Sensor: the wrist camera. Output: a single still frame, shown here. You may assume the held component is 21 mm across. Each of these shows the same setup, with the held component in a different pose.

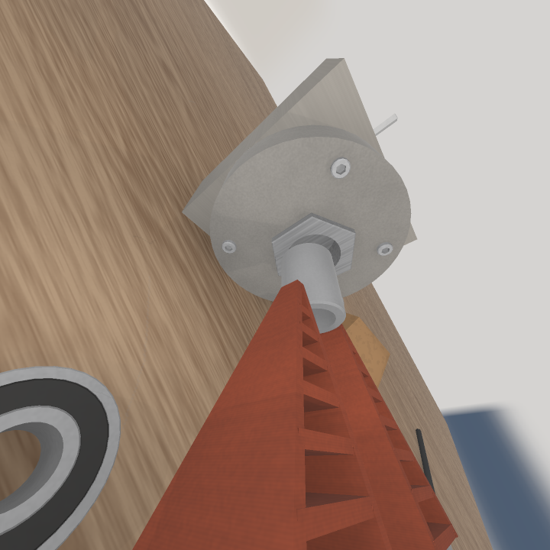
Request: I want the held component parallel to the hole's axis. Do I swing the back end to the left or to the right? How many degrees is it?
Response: 0°
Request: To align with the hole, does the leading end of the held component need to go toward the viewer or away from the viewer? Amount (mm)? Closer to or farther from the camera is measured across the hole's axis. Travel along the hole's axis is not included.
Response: away, 1 mm

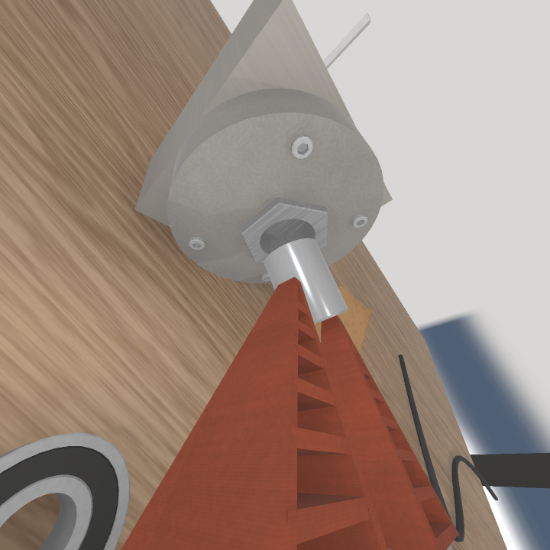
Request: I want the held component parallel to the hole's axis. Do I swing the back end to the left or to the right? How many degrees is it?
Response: left, 10°
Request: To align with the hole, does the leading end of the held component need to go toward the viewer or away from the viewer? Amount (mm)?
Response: away, 3 mm

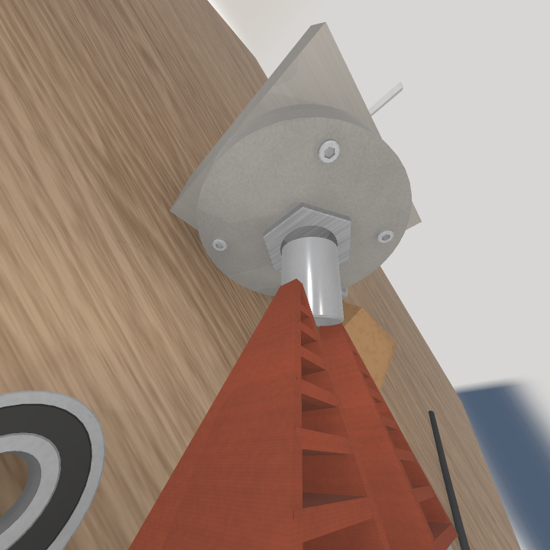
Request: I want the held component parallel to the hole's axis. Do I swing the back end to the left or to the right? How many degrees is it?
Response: right, 5°
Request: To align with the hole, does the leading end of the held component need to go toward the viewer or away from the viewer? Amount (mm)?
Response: away, 3 mm
